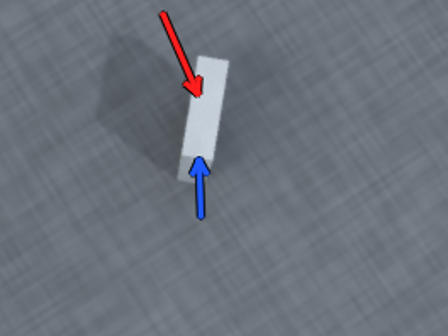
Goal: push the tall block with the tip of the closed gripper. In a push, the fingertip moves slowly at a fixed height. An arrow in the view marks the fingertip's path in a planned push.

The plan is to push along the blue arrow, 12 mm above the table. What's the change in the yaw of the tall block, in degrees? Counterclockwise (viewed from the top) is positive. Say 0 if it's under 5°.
0

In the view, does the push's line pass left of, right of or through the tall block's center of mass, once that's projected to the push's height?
Through it

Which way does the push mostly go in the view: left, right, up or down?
up
